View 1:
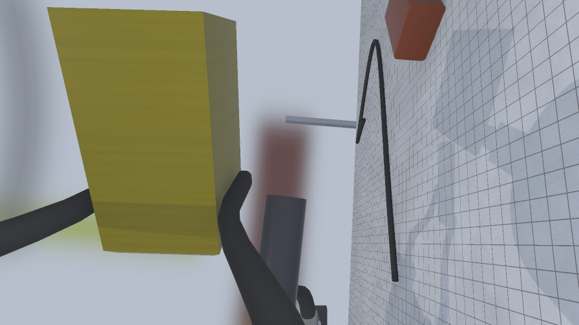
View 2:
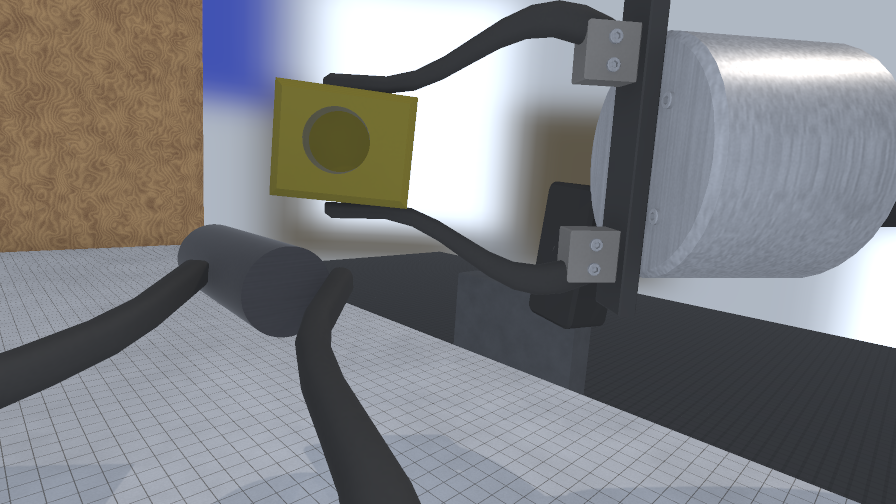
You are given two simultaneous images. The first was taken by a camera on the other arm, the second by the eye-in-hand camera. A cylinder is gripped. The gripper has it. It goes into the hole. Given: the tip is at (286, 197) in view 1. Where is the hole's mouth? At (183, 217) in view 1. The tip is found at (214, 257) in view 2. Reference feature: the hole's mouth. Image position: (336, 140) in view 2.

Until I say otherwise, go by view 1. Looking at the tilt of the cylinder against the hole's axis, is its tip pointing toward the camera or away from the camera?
Away
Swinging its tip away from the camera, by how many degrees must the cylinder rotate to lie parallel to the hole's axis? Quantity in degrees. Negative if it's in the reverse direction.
-30
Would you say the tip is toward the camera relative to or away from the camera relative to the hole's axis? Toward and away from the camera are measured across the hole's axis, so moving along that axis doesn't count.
Away
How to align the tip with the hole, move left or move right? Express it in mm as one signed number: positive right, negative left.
-37.8
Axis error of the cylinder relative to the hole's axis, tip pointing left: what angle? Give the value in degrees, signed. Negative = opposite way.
-10
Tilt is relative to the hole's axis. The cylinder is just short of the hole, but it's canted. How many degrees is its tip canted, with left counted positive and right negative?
-10°
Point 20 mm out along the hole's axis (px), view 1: (188, 266)
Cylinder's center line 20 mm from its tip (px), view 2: (240, 269)
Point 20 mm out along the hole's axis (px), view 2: (330, 137)
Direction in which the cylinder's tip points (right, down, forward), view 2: [-0.65, -0.13, 0.75]
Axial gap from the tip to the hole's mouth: 6.1 mm
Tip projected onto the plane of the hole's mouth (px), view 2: (221, 252)
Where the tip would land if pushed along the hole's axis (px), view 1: (286, 184)
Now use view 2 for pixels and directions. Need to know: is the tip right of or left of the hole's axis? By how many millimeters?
Left, 31.8 mm
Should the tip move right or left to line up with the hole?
Right
